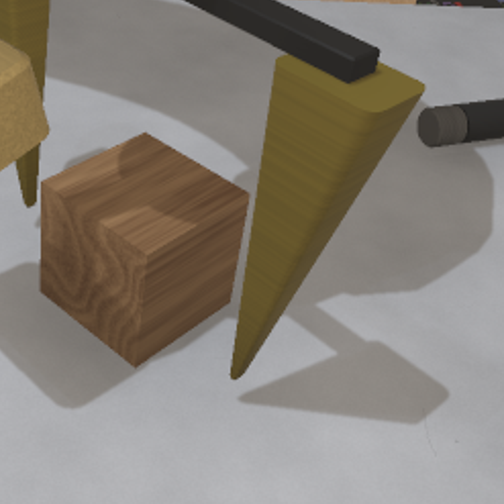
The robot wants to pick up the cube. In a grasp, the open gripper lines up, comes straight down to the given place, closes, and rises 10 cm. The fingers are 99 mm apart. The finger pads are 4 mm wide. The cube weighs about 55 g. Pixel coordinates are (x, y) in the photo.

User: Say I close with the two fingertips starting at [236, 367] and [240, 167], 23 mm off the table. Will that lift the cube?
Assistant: No.
